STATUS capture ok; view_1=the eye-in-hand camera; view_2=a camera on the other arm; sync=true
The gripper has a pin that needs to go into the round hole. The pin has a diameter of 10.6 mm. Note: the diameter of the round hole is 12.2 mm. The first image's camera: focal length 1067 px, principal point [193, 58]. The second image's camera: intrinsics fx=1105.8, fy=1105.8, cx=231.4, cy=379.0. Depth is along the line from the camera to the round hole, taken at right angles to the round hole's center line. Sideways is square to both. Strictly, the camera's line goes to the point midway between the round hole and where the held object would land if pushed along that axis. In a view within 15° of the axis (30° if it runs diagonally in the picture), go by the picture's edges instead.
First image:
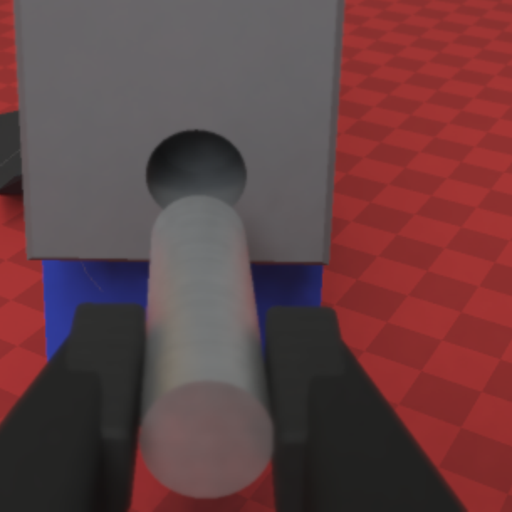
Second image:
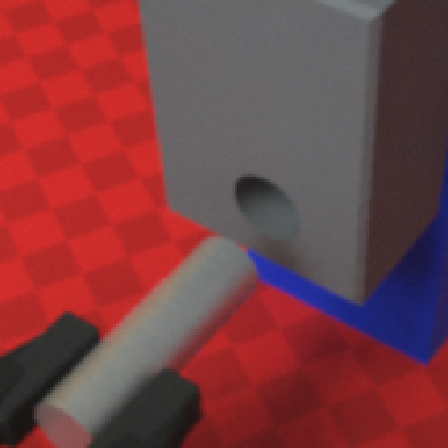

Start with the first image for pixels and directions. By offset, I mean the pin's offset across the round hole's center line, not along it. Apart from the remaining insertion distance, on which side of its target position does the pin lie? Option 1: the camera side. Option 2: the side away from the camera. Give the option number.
2

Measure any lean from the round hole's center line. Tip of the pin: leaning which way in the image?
Left

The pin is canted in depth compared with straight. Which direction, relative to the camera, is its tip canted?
Away from the camera

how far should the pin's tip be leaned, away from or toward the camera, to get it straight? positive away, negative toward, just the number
-5°
